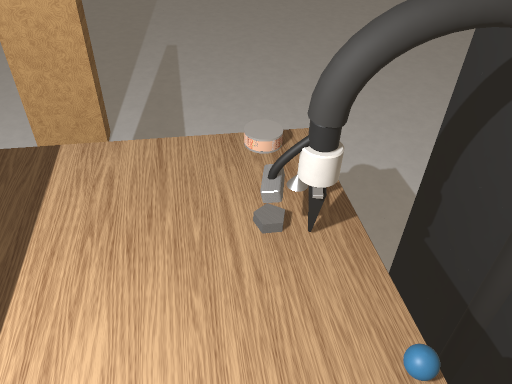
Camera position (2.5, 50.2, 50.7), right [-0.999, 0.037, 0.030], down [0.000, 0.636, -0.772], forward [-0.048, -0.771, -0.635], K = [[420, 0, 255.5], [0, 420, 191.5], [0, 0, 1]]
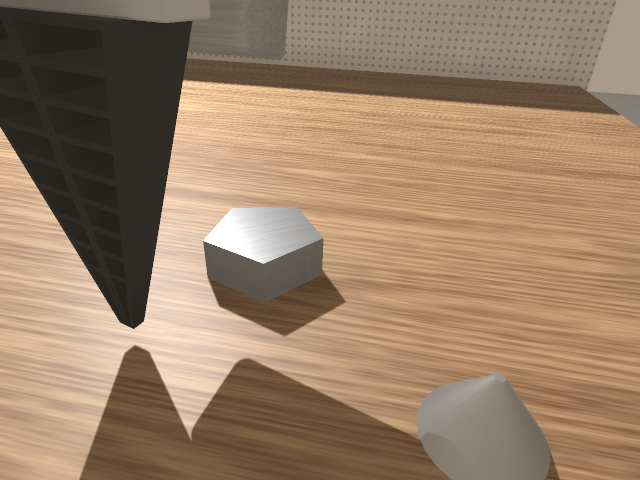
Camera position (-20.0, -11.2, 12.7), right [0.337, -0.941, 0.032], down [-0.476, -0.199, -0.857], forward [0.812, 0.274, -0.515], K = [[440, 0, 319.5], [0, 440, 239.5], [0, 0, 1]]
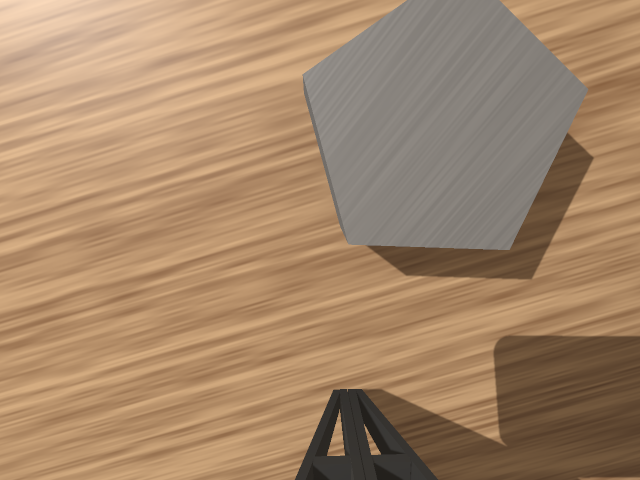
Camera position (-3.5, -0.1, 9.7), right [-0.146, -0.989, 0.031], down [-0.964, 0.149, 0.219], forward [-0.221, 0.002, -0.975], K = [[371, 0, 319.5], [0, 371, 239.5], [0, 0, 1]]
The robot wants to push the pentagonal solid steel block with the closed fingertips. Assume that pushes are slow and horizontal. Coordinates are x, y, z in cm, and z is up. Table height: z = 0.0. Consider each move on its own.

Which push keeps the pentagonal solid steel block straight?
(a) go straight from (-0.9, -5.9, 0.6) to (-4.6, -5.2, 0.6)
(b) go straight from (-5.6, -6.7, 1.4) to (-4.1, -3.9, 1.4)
(b)

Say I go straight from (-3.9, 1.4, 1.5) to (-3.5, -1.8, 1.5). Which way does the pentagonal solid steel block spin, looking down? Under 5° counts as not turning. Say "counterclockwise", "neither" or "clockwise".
neither

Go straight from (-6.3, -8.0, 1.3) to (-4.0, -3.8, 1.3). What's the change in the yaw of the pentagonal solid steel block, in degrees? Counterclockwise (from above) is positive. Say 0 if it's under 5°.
0

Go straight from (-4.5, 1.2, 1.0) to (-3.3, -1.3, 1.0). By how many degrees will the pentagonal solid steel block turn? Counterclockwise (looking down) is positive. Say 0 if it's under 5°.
-12

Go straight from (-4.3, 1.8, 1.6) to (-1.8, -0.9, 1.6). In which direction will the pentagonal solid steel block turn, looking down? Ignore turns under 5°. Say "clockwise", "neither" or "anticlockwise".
clockwise
